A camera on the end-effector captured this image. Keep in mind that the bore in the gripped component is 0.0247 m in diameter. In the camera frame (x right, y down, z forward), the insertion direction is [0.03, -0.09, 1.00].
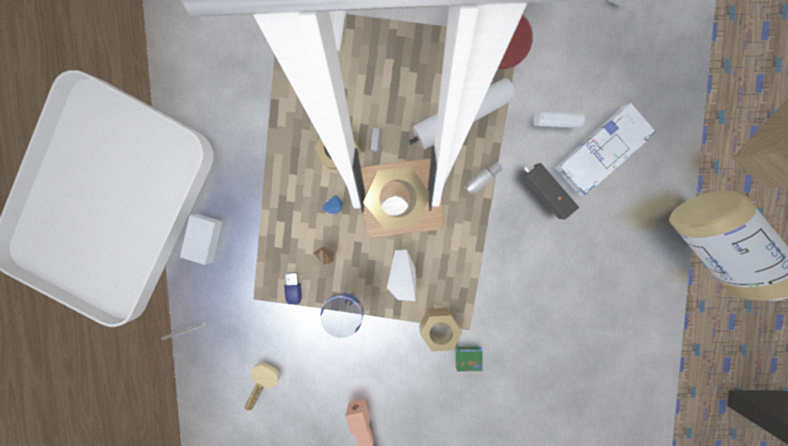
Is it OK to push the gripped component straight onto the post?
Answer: No. Swing the gripped component's tail end 11 degrees left, pivoting on its leading end. Move the gripped component 0.7 mm right and 10.0 mm toward the bottom of the picture. Then guide it straight on.
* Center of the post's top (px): [394, 211]
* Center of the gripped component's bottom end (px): [393, 198]
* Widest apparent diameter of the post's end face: 29 px
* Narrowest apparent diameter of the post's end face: 29 px
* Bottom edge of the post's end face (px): [394, 226]
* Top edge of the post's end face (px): [394, 197]
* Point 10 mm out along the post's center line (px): [394, 212]
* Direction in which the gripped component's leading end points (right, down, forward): [-0.16, -0.09, 0.98]

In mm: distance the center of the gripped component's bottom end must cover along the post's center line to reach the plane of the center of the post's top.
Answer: Can't tell exactly when looking along the axis: about 0 to 19 mm. A side view would help.
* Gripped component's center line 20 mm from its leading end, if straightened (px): [392, 198]
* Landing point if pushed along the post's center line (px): [393, 198]
